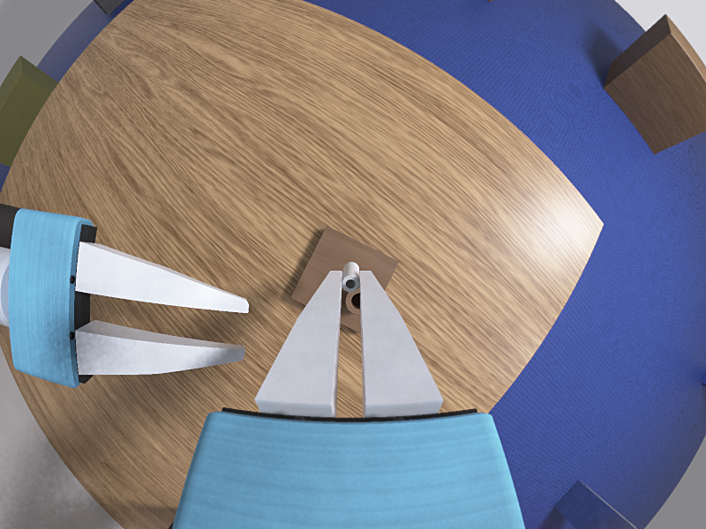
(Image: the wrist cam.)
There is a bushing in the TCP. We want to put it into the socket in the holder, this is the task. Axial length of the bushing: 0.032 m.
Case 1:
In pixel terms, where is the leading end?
(351, 269)
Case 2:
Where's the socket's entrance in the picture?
(359, 301)
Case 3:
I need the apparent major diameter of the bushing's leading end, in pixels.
16 px
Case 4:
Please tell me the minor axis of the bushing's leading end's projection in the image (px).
15 px
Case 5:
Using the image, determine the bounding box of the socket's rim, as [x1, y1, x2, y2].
[351, 293, 367, 309]
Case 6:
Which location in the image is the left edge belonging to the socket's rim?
(351, 301)
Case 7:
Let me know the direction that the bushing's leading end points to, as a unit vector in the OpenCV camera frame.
[0.01, -0.28, 0.96]
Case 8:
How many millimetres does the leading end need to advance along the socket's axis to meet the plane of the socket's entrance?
Unclear when looking along the axis: about 15 to 40 mm. A look from the side would settle it.
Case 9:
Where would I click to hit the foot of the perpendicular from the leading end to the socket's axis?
(359, 303)
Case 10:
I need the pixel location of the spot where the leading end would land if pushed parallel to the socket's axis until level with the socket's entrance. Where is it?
(351, 270)
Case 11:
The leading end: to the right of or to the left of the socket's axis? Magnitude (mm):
left, 6 mm
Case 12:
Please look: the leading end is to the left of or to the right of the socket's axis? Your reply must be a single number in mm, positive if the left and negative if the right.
6
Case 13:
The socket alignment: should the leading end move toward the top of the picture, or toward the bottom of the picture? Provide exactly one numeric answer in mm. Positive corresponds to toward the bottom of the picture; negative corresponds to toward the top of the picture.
26
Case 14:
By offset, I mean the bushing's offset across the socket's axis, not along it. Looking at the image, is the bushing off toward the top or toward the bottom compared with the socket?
It's off toward the top of the image.
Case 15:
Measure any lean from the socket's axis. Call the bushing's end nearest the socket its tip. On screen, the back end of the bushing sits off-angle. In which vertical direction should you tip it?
Up
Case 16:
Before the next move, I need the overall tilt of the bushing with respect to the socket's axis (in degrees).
19.6 degrees
